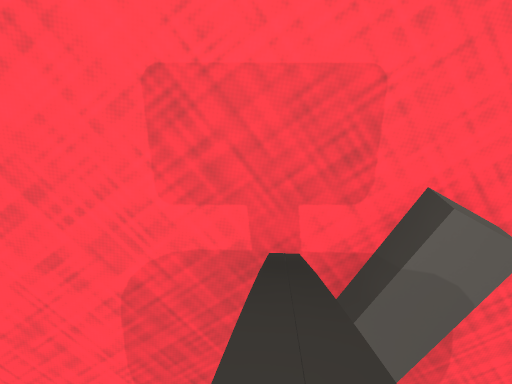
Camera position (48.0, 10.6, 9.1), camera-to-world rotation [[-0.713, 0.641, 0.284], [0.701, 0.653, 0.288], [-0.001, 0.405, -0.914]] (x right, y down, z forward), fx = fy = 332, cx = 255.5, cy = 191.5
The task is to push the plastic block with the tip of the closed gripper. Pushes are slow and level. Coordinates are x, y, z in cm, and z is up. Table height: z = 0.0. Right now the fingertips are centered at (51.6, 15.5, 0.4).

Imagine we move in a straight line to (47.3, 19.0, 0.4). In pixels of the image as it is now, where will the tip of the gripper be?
(465, 243)

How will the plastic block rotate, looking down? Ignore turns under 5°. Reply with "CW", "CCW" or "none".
CW

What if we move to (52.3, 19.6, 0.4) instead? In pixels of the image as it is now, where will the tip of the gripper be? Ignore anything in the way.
(346, 337)

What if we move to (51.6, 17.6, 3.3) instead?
(347, 374)

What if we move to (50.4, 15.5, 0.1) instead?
(312, 227)
